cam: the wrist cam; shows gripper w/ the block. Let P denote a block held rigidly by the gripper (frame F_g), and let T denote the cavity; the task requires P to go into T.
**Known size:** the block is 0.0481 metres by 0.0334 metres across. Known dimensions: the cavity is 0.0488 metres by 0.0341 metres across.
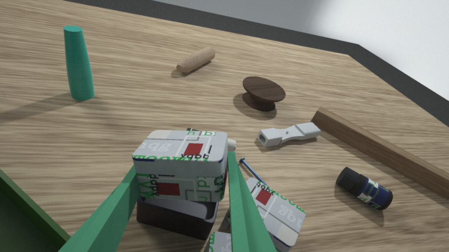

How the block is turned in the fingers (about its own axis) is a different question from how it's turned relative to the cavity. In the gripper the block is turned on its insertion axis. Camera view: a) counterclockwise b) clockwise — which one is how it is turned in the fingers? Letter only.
b
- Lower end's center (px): (187, 181)
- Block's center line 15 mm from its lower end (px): (185, 160)
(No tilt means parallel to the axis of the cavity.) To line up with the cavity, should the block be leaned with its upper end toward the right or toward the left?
Its upper end should be leaned toward the right.
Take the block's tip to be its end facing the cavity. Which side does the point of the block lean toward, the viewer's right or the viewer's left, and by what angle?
The viewer's right, 15°
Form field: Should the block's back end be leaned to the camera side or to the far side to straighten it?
The back end should be leaned 13° to the camera side.
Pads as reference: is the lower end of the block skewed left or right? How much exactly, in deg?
0°
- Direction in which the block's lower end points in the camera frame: [0.02, 0.91, 0.42]
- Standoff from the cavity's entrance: 20.3 mm
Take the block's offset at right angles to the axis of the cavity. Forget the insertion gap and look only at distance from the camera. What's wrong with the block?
Too close to the camera.
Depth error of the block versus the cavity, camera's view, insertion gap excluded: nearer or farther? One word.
nearer
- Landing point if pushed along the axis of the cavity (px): (182, 199)
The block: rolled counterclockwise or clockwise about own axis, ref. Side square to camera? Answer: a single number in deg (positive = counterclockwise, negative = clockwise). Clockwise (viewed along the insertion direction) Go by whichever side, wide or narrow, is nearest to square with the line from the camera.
-18
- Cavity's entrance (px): (183, 189)
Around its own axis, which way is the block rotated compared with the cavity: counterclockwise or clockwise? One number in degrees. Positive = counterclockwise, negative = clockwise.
+1
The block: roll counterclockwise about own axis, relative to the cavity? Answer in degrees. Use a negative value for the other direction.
+1
